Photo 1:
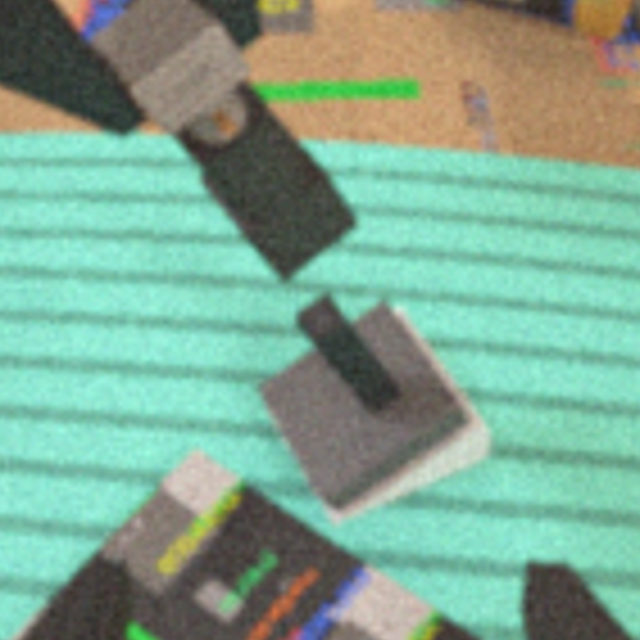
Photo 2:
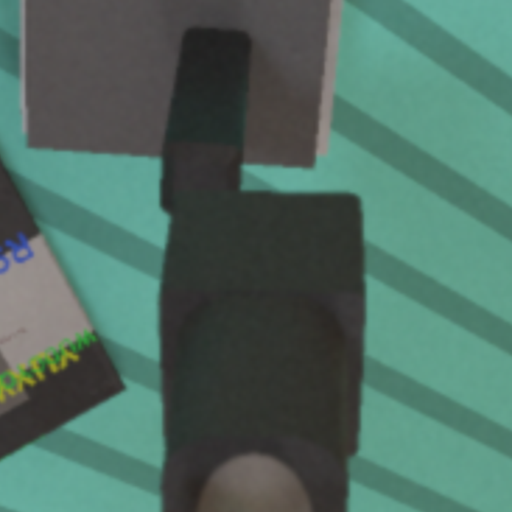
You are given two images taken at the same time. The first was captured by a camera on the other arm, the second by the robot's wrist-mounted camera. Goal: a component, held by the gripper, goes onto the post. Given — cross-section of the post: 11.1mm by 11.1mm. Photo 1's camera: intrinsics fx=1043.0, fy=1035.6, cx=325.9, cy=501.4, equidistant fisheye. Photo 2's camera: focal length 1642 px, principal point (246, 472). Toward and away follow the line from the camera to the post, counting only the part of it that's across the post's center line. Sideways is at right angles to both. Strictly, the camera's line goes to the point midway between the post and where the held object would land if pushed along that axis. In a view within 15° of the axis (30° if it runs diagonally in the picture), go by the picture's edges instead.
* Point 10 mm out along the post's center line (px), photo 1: (301, 295)
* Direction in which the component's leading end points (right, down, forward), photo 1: [0.32, 0.25, 0.91]
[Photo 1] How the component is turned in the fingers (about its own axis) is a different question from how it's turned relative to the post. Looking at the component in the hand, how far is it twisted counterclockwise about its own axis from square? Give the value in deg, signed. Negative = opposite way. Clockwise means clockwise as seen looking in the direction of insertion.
0
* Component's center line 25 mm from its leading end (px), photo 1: (255, 168)
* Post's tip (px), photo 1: (316, 314)
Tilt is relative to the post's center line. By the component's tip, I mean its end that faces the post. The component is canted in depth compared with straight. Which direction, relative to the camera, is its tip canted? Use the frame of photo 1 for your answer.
Away from the camera
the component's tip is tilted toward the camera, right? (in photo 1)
no
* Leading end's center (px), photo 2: (266, 271)
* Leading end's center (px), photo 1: (297, 224)
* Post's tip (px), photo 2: (199, 187)
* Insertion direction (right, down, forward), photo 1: [0.36, 0.31, 0.88]
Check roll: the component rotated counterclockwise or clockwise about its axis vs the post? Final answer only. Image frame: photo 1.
Counterclockwise
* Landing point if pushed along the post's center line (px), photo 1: (342, 285)
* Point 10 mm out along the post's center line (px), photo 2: (195, 218)
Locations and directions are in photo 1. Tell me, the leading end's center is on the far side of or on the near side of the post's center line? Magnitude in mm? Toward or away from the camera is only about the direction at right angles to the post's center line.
2 mm to the far side
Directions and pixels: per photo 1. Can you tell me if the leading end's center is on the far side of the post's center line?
Yes
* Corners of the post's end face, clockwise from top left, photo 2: (174, 160), (227, 164), (224, 213), (172, 209)
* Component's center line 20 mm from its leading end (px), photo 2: (262, 367)
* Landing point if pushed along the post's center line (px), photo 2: (270, 173)
